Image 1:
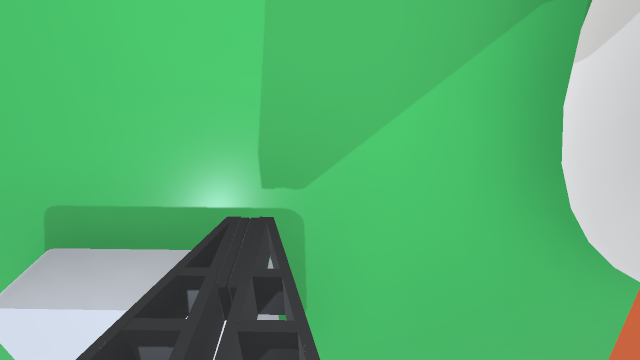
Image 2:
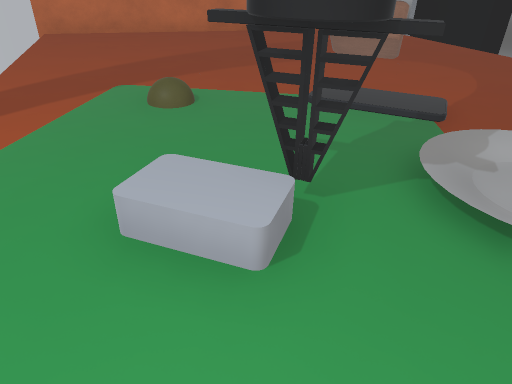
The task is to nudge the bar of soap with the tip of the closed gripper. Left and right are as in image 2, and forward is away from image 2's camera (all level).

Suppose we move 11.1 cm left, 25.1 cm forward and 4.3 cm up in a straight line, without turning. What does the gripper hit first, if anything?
Nothing
